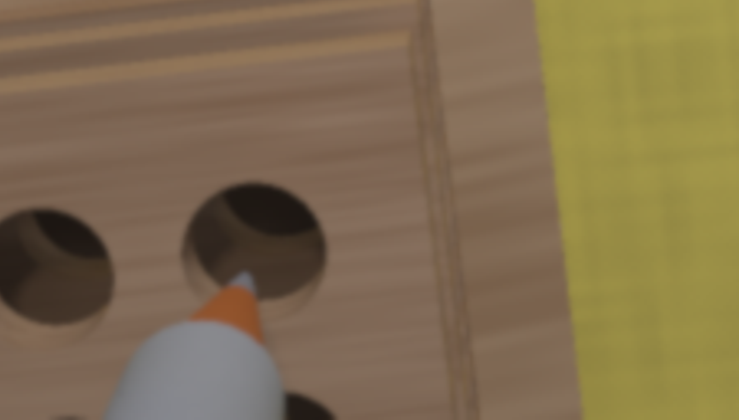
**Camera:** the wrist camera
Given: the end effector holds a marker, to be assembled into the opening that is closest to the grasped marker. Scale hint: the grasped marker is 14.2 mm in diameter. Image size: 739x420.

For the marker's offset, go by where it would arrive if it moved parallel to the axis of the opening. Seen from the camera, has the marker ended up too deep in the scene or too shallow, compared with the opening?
Too deep
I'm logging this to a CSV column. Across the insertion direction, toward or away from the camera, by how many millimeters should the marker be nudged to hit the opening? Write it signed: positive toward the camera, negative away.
1.1
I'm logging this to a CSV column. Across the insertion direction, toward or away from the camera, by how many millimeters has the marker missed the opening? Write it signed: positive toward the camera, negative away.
-1.1
